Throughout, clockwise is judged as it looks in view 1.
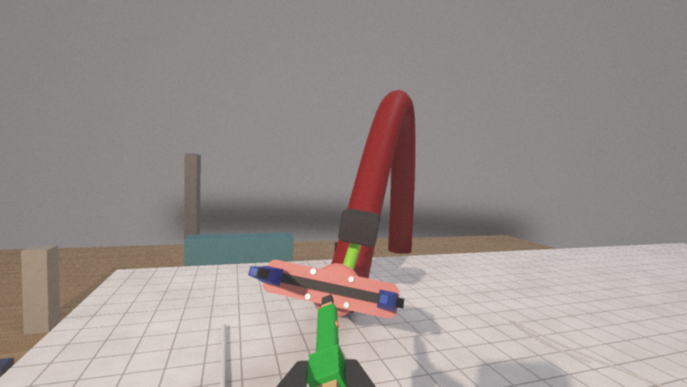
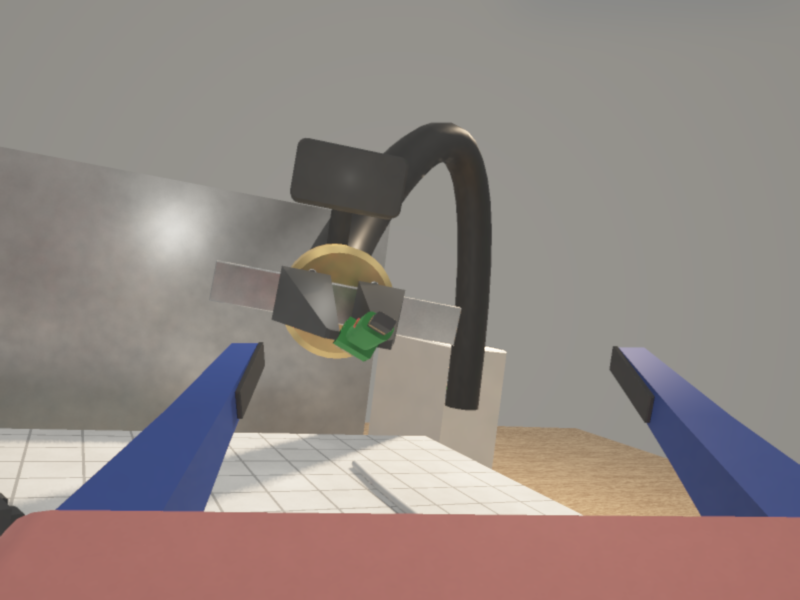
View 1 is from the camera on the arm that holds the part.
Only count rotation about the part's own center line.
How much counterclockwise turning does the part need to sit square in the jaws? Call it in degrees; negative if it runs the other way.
-21
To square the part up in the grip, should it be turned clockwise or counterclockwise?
clockwise
